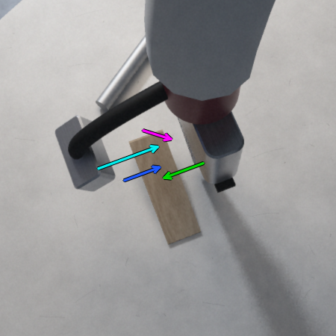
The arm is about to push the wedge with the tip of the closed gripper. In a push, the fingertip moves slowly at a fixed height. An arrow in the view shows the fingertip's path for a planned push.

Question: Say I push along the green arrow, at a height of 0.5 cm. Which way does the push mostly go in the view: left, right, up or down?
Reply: left

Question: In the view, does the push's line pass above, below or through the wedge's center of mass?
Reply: Through it

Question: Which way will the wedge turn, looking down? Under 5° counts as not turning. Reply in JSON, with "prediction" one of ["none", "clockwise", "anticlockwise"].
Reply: {"prediction": "none"}
